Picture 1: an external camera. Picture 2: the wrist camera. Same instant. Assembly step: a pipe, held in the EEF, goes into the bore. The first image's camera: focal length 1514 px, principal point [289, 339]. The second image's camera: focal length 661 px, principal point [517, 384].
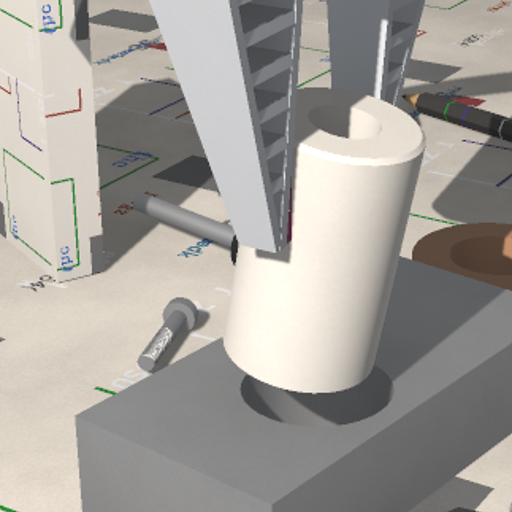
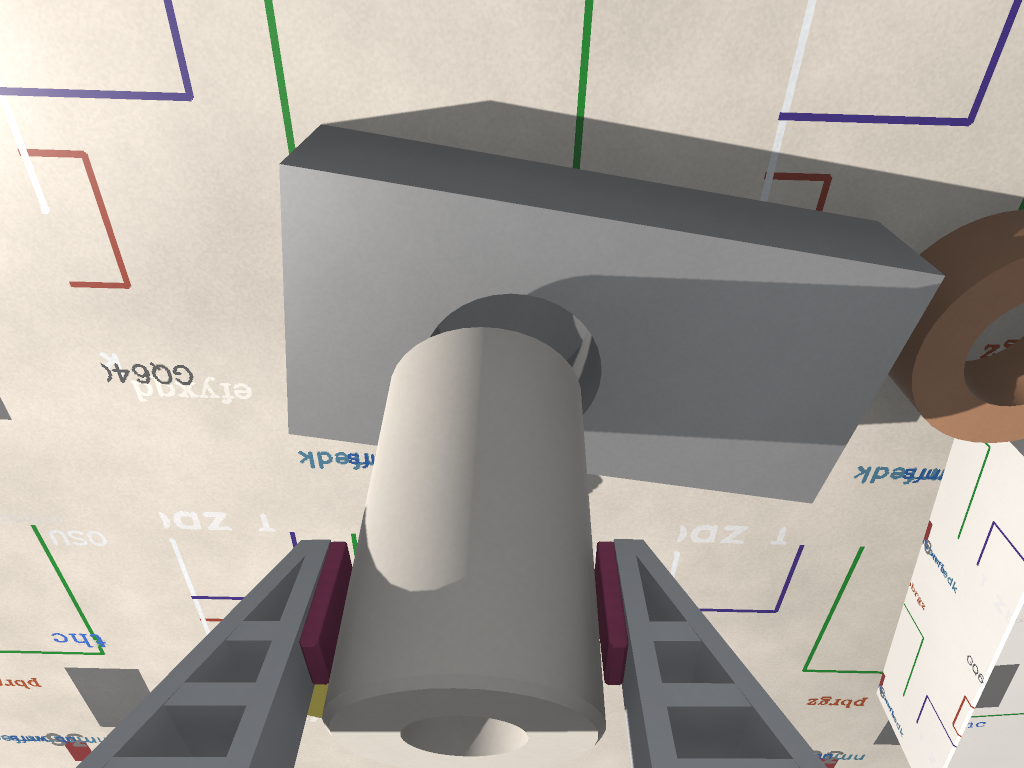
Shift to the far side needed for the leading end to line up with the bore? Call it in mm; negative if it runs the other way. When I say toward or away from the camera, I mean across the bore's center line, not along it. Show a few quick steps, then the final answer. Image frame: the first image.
The first image: leading end at [298, 347], bore at [317, 387]
The second image: leading end at [485, 399], bore at [511, 374]
Let g be the gap along the axis, d the offset away from the first image's camera, and s the offset to the right in the first image
s ≈ -4.2 mm
In the first image it looks 8.8 mm out along the axis: 0.88 g + 0.48 d = 8.8
In the second image it looks -4.5 mm across the axis (right is positive): 0.86 d + 0.5 s = -4.5
Solving: g = 11.5 mm, d = -2.8 mm
Final answer: 2.8
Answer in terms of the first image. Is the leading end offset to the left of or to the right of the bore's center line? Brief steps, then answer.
Leading end at [298, 347], bore at [317, 387]
Gap along the axis ≈ 11.7 mm
Pushed straight in, it lands at [298, 393]
Its miss has a component of 18.4 px left
Scale that way ≈ 4.39 px/mm
Offset = 18.4 / 4.39 = 4.2 mm
Final answer: left
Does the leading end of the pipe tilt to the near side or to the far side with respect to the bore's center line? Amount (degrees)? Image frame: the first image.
6° to the far side
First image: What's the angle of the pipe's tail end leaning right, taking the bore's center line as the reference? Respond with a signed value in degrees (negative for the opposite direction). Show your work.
Leading end at [298, 347]
50 mm back along its center line: [339, 147]
If it were straight, that would be at [298, 134]
The difference has a component of 40.8 px right
At about 4.83 px/mm, that's 40.8 / 4.83 = 8.4 mm
Its tail end leans asin(8.4 / 50) = 10° that way, so its leading end points left
Final answer: 10
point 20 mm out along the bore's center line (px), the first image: [317, 308]
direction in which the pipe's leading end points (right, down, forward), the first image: [-0.17, 0.83, 0.54]
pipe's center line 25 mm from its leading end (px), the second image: [478, 518]
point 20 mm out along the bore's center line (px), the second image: [510, 439]
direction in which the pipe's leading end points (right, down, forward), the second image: [0.01, -0.72, 0.70]
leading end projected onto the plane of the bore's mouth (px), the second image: [488, 364]
